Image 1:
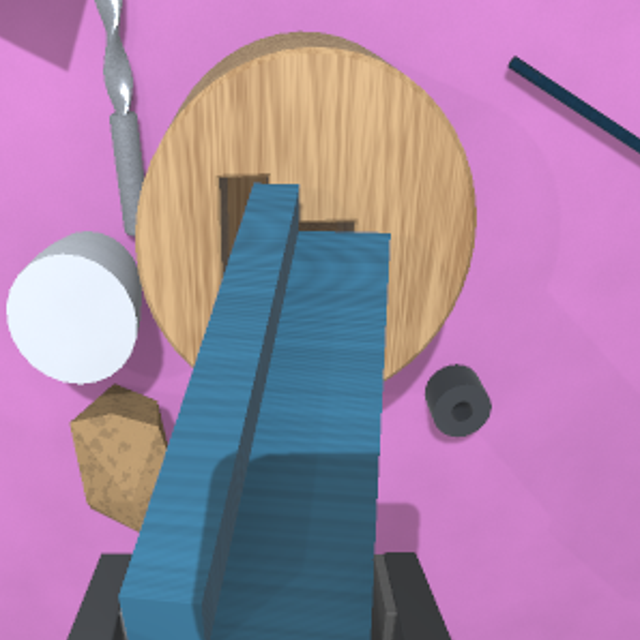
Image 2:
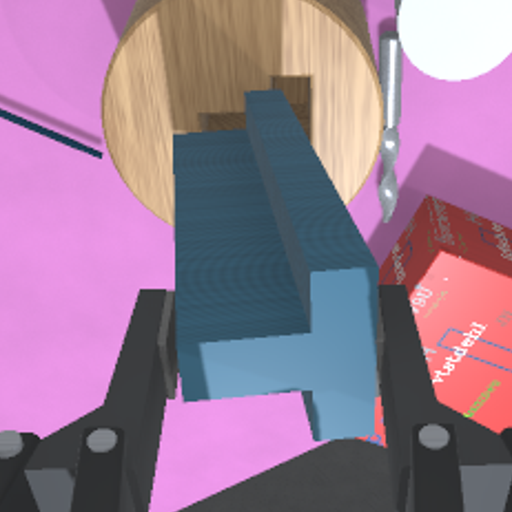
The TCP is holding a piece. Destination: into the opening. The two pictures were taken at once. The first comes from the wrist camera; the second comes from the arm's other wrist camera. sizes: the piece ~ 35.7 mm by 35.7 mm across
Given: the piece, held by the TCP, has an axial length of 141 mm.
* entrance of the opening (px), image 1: [287, 249]
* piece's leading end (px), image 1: [320, 253]
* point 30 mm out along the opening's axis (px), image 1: [290, 282]
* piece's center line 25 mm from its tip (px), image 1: [312, 300]
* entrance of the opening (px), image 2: [256, 132]
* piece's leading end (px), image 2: [229, 148]
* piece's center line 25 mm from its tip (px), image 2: [234, 171]
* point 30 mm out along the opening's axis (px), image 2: [253, 175]
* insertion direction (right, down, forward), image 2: [0.02, -0.66, 0.75]
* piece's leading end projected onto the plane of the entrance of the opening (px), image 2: [230, 135]
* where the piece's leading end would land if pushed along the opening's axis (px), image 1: [318, 244]
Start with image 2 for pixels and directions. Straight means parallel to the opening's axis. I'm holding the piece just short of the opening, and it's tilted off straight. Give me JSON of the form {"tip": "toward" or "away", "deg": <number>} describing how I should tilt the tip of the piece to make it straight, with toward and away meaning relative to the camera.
{"tip": "toward", "deg": 12}
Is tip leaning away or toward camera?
away
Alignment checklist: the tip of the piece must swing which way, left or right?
right
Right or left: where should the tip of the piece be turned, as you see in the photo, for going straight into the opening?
right
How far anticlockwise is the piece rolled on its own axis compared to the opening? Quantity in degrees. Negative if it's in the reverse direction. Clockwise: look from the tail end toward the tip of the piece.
0
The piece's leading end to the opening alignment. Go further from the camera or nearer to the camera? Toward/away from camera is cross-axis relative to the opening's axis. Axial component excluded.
nearer
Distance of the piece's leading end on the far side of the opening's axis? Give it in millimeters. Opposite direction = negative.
+2.4
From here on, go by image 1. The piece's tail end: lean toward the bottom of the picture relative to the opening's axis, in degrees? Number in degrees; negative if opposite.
+11
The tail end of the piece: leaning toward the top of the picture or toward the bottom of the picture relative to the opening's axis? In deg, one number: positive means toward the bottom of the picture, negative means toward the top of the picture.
+11
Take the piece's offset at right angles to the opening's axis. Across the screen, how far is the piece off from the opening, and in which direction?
8.6 mm to the right
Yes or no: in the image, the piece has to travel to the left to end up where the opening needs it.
Yes
